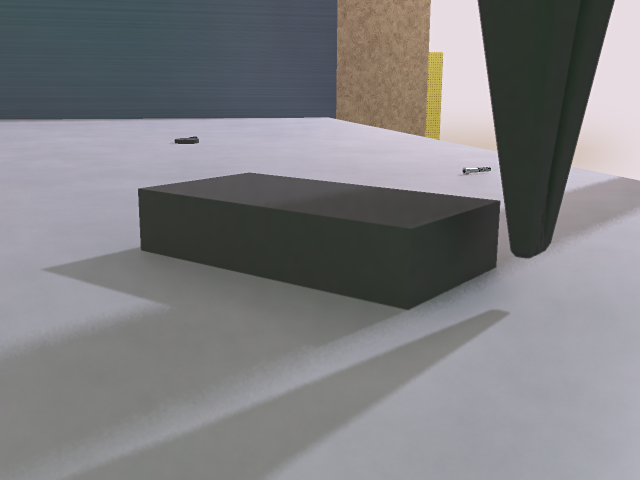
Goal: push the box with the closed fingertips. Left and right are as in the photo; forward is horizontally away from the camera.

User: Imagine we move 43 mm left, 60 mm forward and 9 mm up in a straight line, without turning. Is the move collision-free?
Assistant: No.
